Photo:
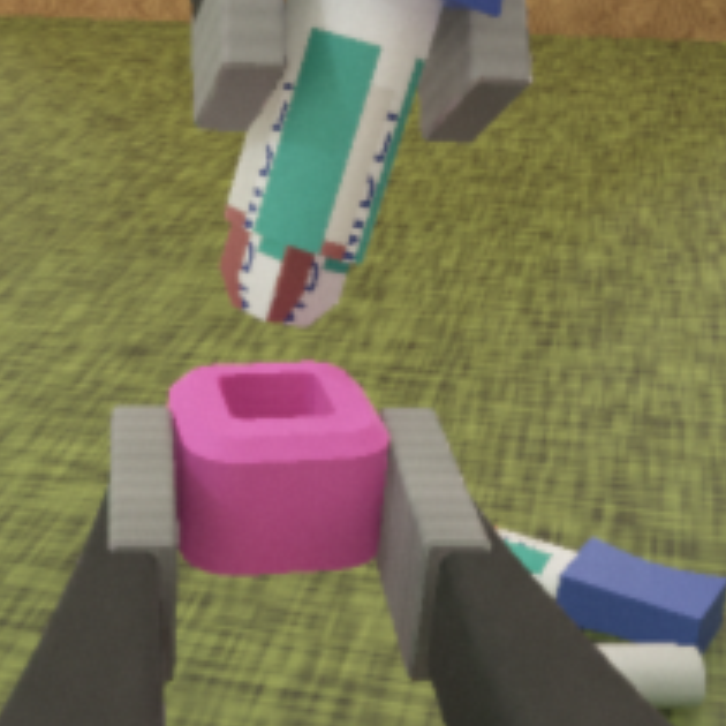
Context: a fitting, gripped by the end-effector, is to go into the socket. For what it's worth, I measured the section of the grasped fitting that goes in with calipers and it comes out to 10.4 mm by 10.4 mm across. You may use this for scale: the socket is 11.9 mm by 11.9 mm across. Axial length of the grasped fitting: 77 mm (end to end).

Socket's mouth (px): (274,394)
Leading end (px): (269,315)
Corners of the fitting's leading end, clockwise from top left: (229,303), (272,310), (308,327), (266,321)
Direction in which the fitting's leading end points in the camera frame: [-0.27, 0.93, 0.24]
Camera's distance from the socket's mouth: 15.7 cm

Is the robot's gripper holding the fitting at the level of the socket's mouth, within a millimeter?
No
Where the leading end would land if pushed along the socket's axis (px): (266,376)

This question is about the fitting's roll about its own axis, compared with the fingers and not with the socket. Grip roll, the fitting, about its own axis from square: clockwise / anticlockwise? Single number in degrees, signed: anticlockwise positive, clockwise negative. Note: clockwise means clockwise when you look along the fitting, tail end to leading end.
27

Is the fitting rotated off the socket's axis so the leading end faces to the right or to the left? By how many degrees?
Left, 13 degrees

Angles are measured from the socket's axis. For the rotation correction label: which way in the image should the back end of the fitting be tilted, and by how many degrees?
Left, 13°

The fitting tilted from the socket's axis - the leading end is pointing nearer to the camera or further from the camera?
Nearer

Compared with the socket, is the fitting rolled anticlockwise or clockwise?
Anticlockwise

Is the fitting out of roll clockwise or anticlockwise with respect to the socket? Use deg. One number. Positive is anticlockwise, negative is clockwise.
27

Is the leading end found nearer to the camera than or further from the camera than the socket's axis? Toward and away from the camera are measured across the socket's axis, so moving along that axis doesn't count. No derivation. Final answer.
Further
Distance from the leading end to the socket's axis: 0.51 cm
